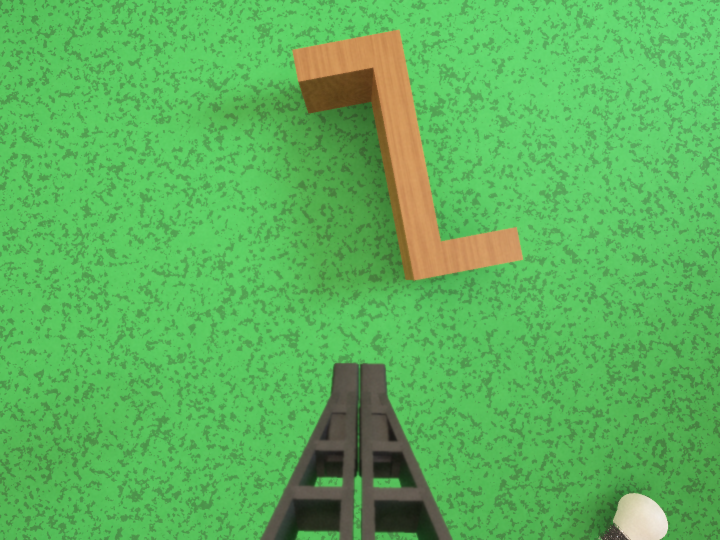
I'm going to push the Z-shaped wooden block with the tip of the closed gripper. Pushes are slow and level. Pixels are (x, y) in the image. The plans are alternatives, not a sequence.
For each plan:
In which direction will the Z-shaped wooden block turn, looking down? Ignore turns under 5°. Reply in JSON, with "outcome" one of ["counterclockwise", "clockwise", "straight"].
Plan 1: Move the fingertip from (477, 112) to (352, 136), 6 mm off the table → {"outcome": "counterclockwise"}
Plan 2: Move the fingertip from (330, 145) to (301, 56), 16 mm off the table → {"outcome": "clockwise"}
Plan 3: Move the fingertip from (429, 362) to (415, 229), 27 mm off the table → {"outcome": "straight"}
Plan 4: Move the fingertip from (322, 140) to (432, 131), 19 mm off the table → {"outcome": "clockwise"}
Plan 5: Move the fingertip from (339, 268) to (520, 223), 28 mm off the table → {"outcome": "counterclockwise"}
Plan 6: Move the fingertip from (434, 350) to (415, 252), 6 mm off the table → {"outcome": "straight"}
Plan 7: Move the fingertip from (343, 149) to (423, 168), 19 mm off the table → {"outcome": "straight"}
